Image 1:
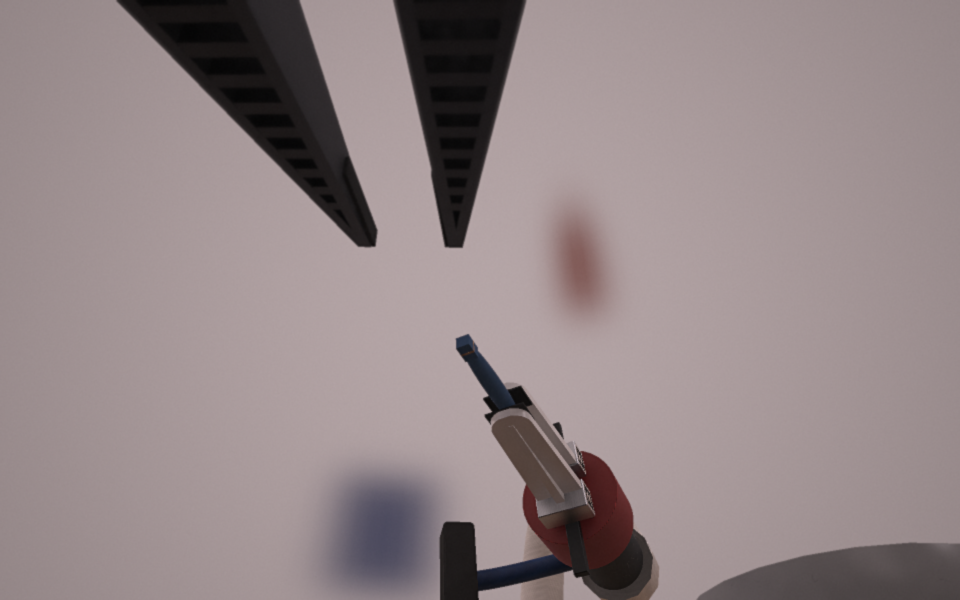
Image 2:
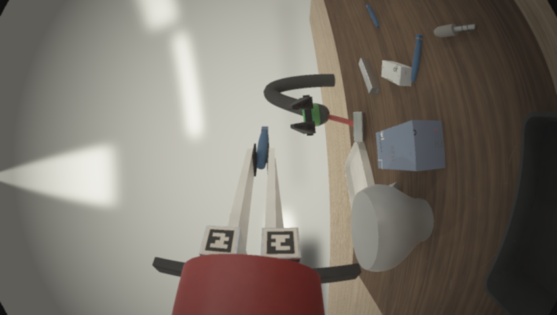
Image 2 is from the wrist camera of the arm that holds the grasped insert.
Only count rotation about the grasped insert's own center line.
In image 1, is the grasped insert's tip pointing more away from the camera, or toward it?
toward
